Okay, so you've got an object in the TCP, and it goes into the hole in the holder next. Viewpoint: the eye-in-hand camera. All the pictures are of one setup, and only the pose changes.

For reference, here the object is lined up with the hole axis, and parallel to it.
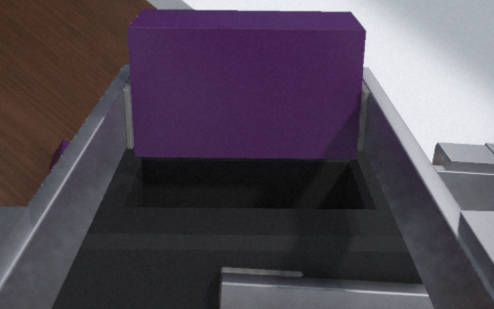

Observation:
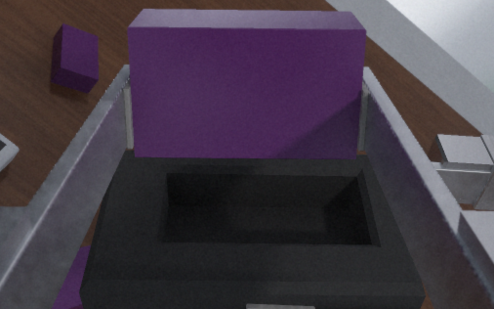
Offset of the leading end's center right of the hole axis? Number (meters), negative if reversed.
-0.0067
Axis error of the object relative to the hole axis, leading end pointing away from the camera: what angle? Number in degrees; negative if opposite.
-19.3
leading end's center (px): [245, 141]
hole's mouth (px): [263, 203]

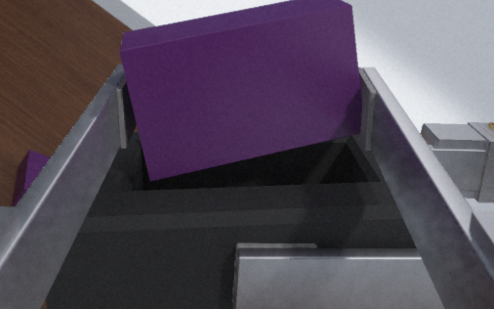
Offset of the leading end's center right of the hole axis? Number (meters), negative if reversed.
0.0013
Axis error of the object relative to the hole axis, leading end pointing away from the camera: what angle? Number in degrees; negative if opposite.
0.5
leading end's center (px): [253, 141]
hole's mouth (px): [249, 159]

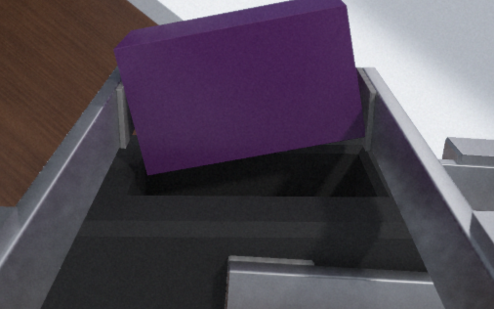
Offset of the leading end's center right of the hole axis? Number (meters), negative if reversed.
0.0008
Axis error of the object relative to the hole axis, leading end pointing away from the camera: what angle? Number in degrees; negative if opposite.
0.2
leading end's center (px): [255, 140]
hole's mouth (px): [251, 167]

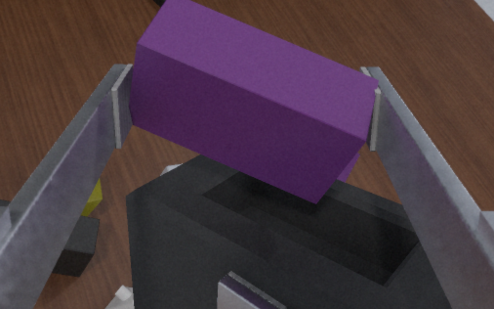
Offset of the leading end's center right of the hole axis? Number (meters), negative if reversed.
-0.0223
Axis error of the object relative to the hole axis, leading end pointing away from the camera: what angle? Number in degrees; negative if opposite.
31.2
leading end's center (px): [232, 135]
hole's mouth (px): [305, 208]
